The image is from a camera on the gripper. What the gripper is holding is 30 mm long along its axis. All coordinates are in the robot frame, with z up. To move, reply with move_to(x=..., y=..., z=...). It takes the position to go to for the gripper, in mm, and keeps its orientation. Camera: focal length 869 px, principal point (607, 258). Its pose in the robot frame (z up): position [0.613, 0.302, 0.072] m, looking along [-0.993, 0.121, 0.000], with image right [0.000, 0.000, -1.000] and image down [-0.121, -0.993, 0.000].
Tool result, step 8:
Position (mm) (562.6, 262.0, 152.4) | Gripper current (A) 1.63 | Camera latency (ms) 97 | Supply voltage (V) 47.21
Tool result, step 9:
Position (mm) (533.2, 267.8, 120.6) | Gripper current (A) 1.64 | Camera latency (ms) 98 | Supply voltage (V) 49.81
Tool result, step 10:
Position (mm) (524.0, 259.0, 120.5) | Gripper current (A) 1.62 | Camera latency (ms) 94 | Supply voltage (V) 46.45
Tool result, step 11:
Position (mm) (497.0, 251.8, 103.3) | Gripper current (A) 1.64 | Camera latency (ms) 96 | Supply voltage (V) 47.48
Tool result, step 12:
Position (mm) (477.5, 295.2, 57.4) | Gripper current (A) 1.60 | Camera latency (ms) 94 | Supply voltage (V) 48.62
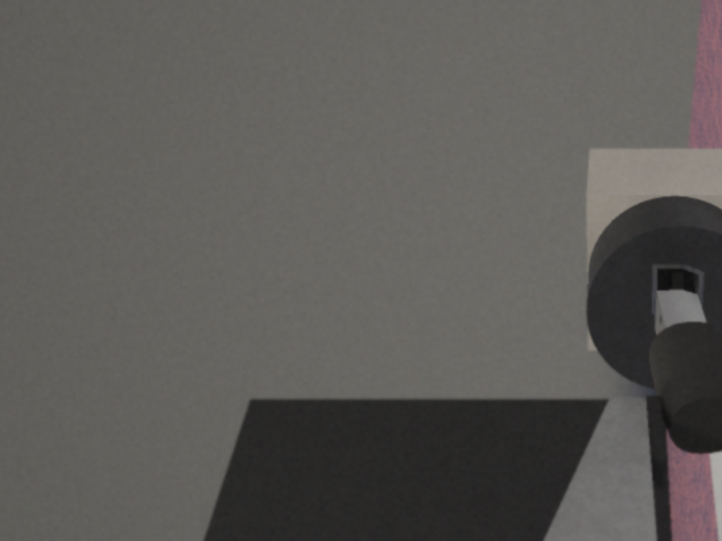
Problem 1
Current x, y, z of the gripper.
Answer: (477.5, 295.2, 57.4)

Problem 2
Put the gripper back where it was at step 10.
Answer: move_to(x=524.0, y=259.0, z=120.5)

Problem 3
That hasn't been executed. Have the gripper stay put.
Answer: move_to(x=477.5, y=295.2, z=57.4)
